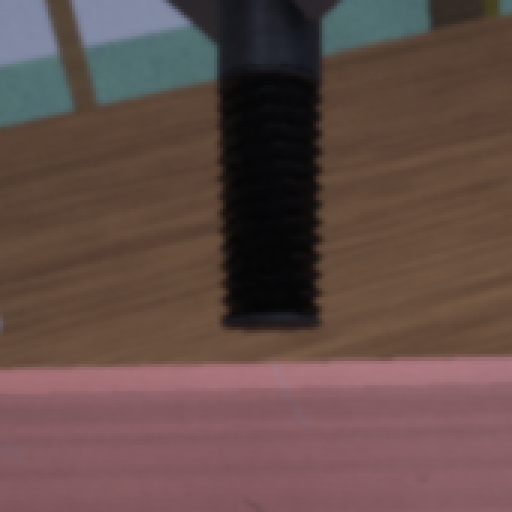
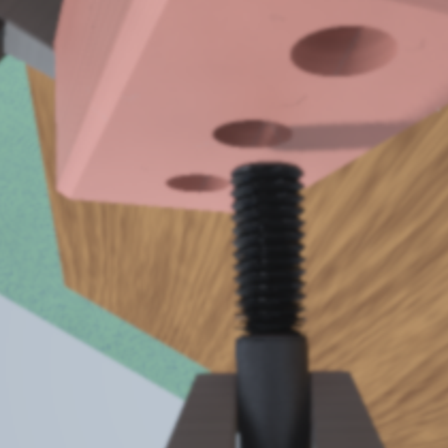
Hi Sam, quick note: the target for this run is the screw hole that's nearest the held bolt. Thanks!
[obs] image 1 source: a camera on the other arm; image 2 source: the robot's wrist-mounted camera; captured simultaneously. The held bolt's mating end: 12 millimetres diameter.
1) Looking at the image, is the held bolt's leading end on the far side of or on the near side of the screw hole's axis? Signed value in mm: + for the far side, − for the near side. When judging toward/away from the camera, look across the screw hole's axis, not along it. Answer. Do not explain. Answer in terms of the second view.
3
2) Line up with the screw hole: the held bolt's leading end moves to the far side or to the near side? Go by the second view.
near side
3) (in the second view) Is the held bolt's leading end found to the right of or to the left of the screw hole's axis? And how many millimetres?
2 mm right
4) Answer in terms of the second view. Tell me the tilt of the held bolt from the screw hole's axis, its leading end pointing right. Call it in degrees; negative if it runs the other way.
0
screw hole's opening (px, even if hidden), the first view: (258, 370)
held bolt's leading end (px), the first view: (271, 327)
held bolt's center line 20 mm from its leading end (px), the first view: (270, 145)
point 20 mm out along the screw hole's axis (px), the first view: (253, 183)
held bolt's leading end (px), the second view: (266, 171)
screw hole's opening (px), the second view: (252, 134)
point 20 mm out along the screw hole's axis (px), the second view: (255, 265)
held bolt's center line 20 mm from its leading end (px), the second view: (270, 298)
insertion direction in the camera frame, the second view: [-0.02, -1.00, 0.02]
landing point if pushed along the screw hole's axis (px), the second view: (266, 140)
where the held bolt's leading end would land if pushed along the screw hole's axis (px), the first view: (272, 370)
